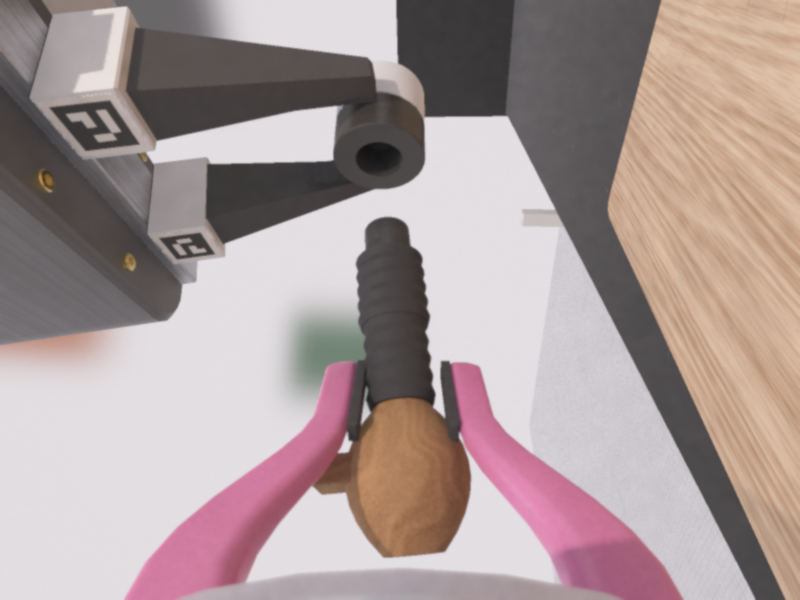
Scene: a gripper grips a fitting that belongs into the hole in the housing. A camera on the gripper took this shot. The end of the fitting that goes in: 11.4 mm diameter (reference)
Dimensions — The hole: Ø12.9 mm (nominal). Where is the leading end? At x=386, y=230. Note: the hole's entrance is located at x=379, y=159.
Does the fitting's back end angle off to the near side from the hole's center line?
Yes
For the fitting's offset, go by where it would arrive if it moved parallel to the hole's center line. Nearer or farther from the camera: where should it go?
nearer
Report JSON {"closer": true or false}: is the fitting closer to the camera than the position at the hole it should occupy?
{"closer": false}
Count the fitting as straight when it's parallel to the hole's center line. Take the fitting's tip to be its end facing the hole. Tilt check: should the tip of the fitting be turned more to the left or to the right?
right
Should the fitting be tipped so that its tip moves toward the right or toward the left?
Its tip should move toward the right.
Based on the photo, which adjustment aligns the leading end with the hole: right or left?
Left
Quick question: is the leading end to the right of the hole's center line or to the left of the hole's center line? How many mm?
2 mm right
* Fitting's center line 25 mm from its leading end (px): x=394, y=317
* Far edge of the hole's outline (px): x=379, y=176
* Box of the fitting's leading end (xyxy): [365, 216, 407, 243]
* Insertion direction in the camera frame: [0.00, -0.89, 0.45]
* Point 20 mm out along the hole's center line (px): x=377, y=220
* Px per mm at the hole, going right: 3.7
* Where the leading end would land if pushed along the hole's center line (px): x=388, y=164
